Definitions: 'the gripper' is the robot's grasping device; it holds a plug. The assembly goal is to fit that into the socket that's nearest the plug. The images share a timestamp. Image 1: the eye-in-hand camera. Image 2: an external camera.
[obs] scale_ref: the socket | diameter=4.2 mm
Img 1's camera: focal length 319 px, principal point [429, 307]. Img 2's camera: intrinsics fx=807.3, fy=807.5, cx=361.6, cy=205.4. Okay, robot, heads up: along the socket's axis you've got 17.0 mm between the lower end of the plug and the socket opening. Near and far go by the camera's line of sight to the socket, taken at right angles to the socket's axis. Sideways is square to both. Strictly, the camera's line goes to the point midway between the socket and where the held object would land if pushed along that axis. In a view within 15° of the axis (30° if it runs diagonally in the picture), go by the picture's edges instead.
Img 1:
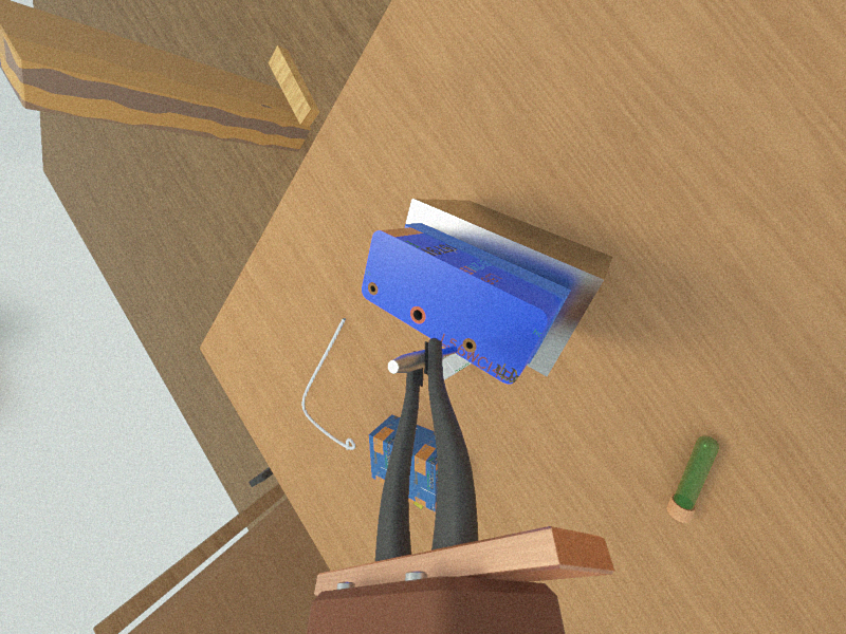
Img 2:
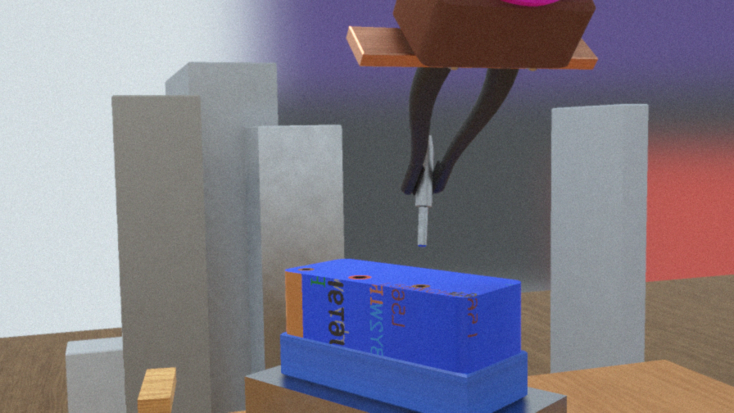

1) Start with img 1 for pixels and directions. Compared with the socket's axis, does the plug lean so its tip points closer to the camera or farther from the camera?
Farther
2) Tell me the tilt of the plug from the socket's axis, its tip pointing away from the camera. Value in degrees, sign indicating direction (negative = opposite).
9
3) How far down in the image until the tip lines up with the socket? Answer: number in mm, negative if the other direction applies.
3
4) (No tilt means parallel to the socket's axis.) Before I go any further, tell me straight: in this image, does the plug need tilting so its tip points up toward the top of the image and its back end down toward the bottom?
Yes
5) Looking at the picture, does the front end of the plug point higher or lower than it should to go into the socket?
lower
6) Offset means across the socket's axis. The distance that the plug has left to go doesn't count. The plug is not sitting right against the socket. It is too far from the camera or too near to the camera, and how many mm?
Too near to the camera, by 3 mm.
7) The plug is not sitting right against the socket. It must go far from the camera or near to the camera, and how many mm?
Far from the camera, by 3 mm.
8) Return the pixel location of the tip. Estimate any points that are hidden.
[454, 349]
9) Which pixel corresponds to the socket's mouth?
[469, 345]
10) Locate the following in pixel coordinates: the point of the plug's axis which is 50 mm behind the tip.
[393, 366]
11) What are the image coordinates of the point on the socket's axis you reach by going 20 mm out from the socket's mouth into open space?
[452, 359]
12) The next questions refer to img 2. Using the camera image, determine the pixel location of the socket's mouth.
[420, 286]
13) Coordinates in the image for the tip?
[422, 246]
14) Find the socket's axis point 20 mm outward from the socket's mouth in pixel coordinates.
[420, 241]
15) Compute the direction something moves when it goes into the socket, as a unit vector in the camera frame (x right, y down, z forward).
[0.02, 1.00, 0.09]
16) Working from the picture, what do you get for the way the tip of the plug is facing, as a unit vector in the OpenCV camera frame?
[-0.05, 0.99, -0.14]
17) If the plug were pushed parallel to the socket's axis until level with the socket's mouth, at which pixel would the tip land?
[422, 284]
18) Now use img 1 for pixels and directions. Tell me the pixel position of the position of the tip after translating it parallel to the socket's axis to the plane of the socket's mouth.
[468, 338]
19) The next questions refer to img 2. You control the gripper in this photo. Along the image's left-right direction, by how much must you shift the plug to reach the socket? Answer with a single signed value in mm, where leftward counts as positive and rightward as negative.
+1 mm
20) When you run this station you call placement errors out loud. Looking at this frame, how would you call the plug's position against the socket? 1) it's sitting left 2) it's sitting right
2
